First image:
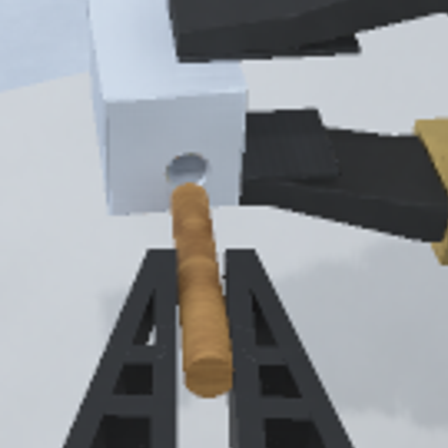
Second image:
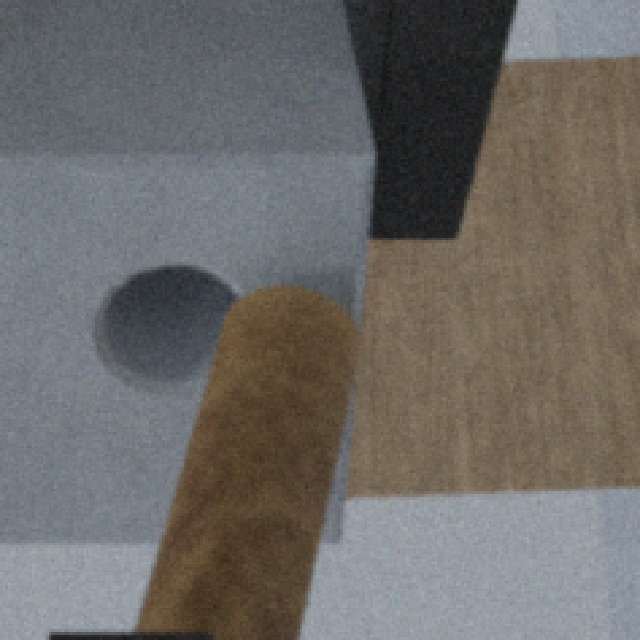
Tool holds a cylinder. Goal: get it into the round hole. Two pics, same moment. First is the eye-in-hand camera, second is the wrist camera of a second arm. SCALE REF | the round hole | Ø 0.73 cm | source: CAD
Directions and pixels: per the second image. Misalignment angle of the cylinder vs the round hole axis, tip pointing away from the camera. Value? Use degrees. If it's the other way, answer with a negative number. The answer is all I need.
-5
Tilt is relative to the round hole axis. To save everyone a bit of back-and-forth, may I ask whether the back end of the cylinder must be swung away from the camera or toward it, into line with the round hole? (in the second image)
Toward
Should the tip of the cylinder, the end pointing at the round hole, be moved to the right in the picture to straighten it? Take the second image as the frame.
No
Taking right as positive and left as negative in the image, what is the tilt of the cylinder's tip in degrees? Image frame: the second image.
14°
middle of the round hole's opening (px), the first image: (187,171)
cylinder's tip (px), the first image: (189,199)
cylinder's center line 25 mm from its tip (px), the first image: (197,267)
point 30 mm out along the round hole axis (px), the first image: (216,287)
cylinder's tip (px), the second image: (291,338)
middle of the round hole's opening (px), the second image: (174,331)
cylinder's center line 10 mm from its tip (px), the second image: (256,478)
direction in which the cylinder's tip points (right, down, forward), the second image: [0.23, -0.63, 0.74]
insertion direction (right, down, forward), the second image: [0.00, -0.57, 0.82]
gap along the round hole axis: 1.0 mm
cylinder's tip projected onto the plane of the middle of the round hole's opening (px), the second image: (290,327)
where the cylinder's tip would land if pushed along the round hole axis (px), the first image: (188,196)
